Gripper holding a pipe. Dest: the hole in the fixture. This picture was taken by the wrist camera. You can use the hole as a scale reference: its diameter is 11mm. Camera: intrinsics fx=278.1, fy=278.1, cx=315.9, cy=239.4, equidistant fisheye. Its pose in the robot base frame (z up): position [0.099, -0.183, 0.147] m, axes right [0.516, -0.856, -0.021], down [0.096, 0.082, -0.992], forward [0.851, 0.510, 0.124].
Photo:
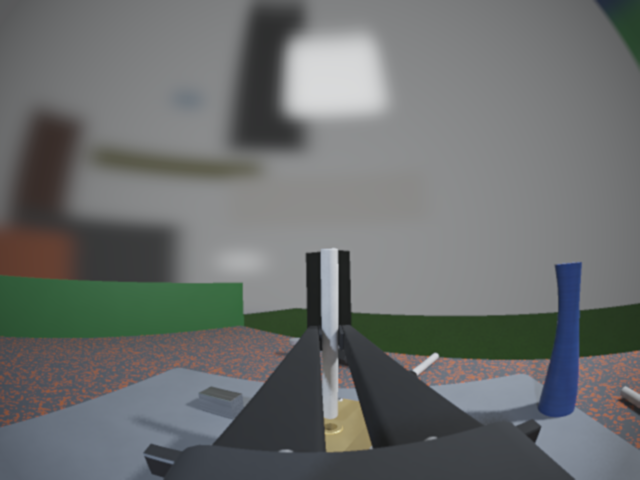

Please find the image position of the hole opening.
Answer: [330, 426]
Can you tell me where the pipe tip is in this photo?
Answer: [330, 414]
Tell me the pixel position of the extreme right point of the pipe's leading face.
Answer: [337, 414]
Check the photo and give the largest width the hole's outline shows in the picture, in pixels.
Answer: 15 px
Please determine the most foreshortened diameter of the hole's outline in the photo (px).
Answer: 7 px
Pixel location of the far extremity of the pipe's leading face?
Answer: [330, 410]
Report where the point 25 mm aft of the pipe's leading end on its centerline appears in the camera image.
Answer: [330, 386]
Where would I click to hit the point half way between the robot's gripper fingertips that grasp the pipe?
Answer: [329, 333]
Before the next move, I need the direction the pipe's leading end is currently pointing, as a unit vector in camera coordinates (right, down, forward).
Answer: [0.02, 1.00, -0.01]
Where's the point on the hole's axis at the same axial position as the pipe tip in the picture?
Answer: [329, 414]
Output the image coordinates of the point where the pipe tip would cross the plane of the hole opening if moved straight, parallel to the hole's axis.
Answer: [330, 426]
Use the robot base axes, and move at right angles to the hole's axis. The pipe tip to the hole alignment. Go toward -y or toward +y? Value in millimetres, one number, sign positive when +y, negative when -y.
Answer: 0
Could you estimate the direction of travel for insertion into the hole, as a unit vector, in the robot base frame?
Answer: [0.00, 0.00, -1.00]
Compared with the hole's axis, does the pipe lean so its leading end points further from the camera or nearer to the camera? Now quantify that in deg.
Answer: further, 6°
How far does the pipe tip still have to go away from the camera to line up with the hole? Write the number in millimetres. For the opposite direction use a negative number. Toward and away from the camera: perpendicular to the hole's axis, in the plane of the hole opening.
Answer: 0
